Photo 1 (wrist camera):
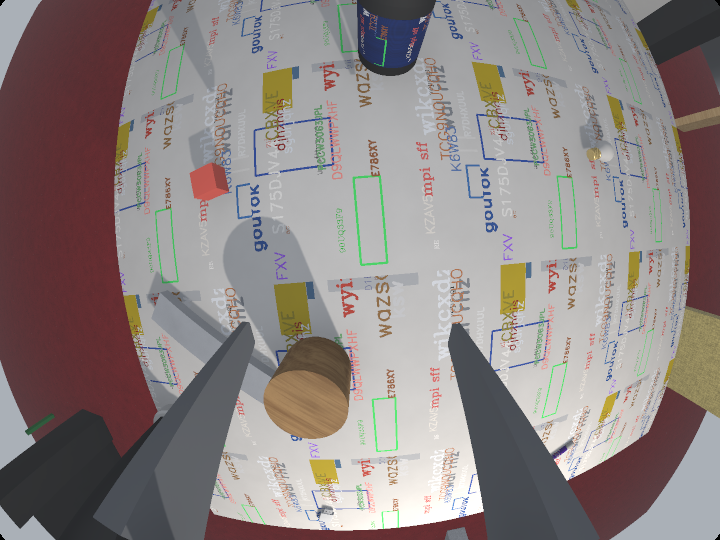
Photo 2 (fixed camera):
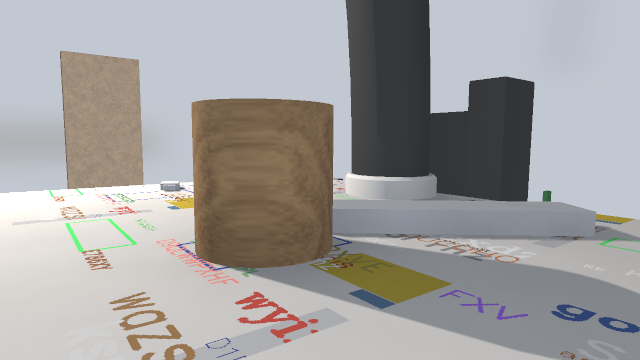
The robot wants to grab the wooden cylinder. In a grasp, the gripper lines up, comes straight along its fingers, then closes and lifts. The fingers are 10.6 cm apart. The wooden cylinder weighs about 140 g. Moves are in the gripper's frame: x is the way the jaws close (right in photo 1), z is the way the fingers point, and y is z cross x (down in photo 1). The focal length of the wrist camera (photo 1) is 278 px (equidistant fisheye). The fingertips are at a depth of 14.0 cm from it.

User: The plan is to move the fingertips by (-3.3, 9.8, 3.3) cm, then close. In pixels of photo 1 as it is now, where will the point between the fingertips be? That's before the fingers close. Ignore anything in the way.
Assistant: (314, 395)

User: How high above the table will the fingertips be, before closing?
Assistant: 4.6 cm

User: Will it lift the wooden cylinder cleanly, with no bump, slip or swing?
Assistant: Yes.
